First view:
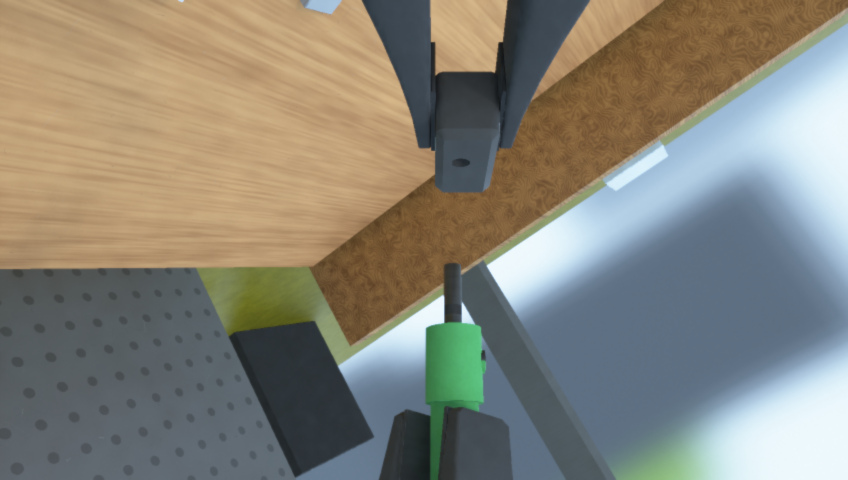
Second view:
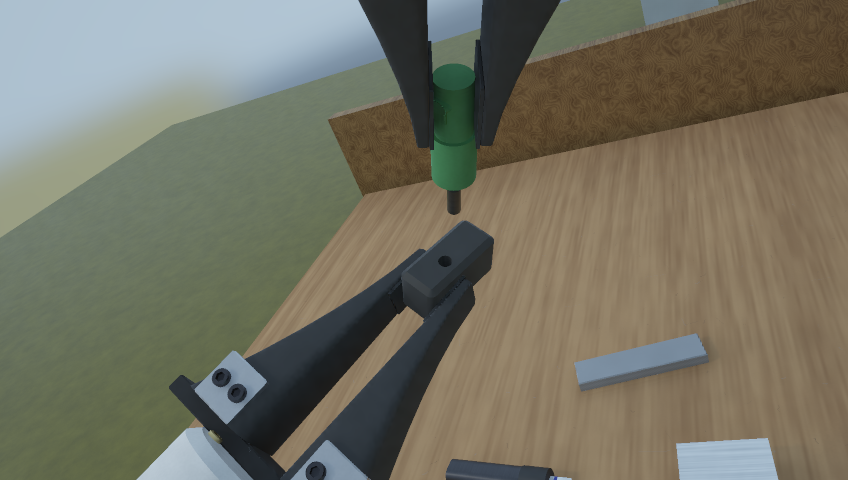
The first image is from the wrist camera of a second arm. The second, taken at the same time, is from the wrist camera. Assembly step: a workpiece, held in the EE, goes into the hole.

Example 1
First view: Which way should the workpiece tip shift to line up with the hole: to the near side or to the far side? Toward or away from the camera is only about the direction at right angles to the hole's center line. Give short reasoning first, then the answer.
The first view: leading end at (452,265), hole at (460,162)
The second view: leading end at (454,209), hole at (445,261)
Let g be the gap along the axis, d the offset away from the first view's camera, and s the offset to the right in the first view
s ≈ -2.3 mm
In the first view it looks 24.0 mm out along the axis: 0.9 g + 0.44 d = 24.0
In the second view it looks 2.6 mm across the axis (right is positive): 0.63 d - 0.78 s = 2.6
Solving: g = 26.0 mm, d = 1.3 mm
Final answer: near side
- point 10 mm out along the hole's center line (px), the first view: (461,200)
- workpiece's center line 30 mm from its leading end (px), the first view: (454,395)
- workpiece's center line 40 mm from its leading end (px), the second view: (453,105)
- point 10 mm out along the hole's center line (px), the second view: (445,242)
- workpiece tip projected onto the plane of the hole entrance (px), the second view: (452,262)
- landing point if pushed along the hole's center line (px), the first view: (451,165)
